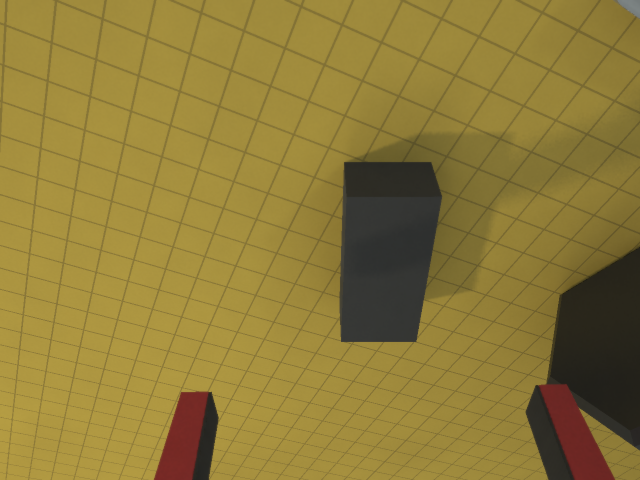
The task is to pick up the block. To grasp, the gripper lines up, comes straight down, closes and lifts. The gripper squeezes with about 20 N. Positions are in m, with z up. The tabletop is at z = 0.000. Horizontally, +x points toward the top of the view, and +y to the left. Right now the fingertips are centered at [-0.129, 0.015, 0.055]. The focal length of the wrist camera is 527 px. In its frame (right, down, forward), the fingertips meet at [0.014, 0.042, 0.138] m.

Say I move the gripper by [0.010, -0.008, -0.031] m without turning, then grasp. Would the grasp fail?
Yes

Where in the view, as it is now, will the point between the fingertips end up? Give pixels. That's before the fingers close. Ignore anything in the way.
[394, 291]
